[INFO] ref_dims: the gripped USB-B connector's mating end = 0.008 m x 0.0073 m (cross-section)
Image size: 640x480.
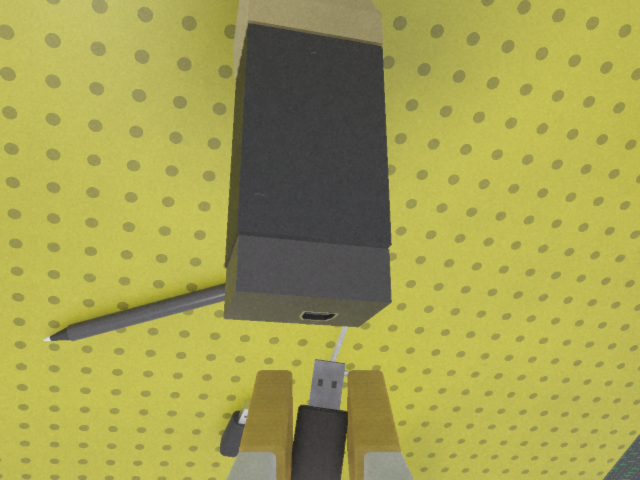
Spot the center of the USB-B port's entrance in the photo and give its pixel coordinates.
(317, 316)
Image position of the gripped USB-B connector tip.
(330, 361)
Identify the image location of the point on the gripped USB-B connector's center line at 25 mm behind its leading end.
(316, 460)
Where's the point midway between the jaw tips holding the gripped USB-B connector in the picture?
(319, 409)
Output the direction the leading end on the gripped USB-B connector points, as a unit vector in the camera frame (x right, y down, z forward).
[0.14, -0.97, 0.21]
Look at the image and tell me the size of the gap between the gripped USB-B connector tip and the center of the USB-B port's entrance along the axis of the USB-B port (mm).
12.2 mm
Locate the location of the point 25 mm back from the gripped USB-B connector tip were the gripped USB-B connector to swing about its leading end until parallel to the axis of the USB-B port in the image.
(330, 462)
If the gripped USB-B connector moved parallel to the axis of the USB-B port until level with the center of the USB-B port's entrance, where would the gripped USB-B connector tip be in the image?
(329, 316)
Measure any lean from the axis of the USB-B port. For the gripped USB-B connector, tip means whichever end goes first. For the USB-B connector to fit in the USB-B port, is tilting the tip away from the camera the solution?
Yes
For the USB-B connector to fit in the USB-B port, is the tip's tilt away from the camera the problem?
No
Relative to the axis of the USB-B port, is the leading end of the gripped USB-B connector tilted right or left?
Right
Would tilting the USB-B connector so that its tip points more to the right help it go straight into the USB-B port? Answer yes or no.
no
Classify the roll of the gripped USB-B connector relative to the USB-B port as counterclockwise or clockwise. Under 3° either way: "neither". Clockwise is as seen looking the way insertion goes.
Counterclockwise
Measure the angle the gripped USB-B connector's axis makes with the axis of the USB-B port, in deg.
12°
